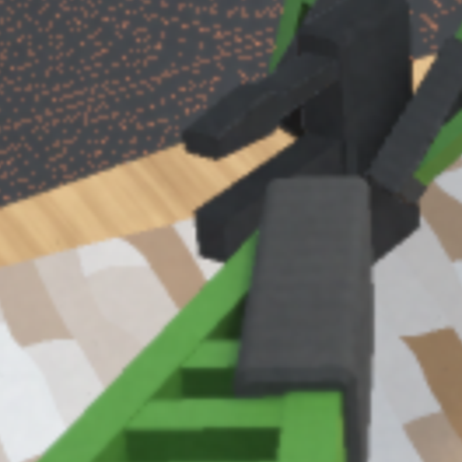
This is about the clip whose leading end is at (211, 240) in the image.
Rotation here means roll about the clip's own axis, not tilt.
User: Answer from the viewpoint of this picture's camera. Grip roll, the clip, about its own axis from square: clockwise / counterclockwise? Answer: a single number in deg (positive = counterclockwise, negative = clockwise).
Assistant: 18
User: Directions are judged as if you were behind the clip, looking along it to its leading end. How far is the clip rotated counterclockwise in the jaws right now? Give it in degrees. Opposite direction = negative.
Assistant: -18
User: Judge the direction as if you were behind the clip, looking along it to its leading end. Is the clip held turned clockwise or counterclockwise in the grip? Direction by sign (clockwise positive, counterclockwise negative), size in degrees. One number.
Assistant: 18
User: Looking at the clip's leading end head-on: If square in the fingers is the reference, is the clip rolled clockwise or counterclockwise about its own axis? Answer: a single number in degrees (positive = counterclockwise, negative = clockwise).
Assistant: 18
